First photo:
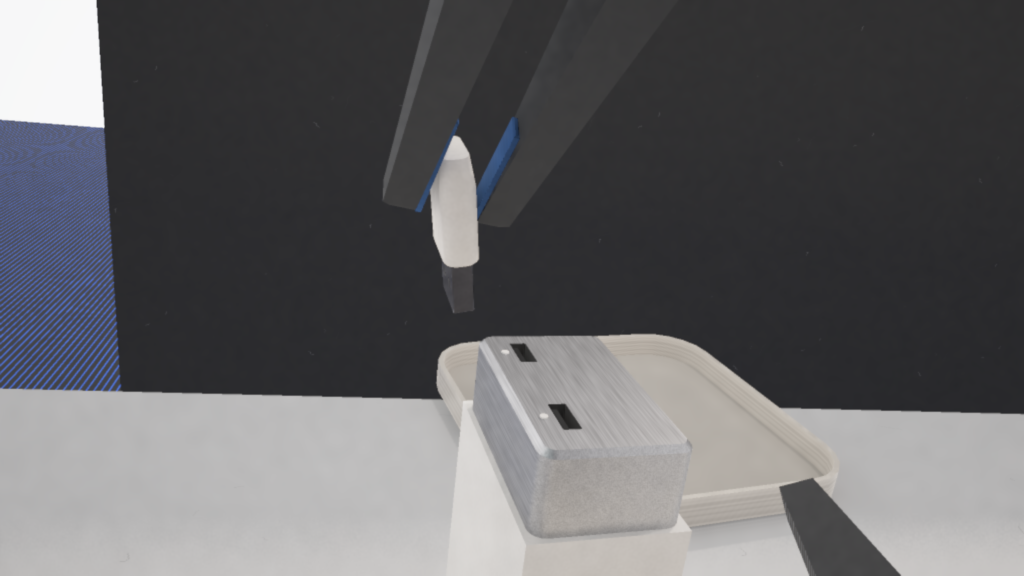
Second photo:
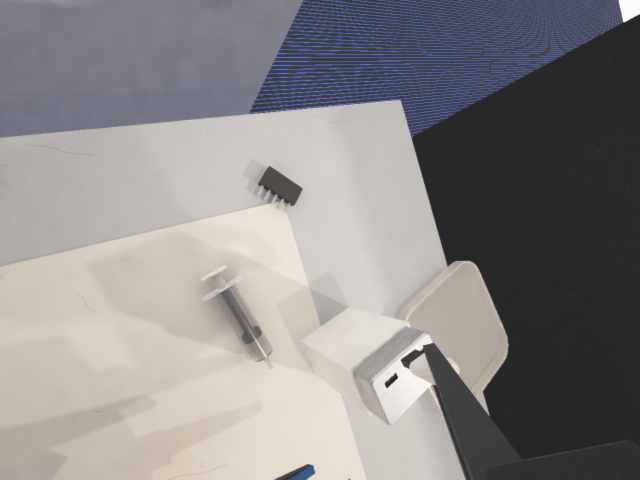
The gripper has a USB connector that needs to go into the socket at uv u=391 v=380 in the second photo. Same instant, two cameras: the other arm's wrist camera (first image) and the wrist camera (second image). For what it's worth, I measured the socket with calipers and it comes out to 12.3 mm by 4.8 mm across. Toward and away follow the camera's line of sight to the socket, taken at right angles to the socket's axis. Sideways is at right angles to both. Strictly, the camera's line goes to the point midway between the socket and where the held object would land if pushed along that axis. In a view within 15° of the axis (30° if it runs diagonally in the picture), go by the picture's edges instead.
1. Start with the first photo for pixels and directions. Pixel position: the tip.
[458, 298]

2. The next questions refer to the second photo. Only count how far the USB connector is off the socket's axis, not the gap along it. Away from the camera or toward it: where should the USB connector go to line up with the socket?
Away from it

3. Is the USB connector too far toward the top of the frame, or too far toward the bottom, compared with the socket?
Too far toward the top

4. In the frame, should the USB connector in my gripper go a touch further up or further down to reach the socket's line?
down

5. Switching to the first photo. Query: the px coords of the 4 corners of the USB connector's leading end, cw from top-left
[443, 286], [463, 283], [474, 311], [453, 314]

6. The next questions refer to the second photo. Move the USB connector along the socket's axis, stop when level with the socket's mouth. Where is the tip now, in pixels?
[377, 345]

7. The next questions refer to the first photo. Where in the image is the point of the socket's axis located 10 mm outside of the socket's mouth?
[570, 378]

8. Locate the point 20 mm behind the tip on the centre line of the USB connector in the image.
[453, 214]

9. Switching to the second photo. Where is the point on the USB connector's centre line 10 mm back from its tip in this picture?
[419, 361]

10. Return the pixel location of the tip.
[409, 357]

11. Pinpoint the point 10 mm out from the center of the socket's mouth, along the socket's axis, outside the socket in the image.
[401, 386]

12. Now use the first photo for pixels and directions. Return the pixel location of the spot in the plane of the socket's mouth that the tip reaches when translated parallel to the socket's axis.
[447, 418]

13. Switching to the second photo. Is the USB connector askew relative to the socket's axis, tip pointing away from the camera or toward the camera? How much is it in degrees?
13 deg away

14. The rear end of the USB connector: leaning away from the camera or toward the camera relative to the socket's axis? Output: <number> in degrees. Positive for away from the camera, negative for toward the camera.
-13

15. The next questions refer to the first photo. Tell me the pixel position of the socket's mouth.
[564, 416]

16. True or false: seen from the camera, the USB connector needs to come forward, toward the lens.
False

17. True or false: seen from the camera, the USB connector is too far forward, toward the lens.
True

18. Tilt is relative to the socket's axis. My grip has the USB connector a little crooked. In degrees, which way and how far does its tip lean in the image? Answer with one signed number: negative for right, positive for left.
-6°

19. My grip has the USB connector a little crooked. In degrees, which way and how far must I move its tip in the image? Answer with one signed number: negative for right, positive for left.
6°
